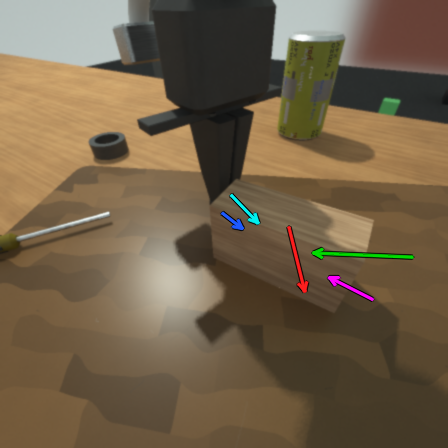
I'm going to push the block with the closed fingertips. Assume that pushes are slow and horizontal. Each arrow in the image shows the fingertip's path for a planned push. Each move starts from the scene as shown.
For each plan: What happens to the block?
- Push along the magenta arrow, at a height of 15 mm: It slides along with almost no turn.
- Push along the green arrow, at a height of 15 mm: It slides, and turns clockwise by about 20° (seen from above).
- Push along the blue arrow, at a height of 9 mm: It slides along with almost no turn.
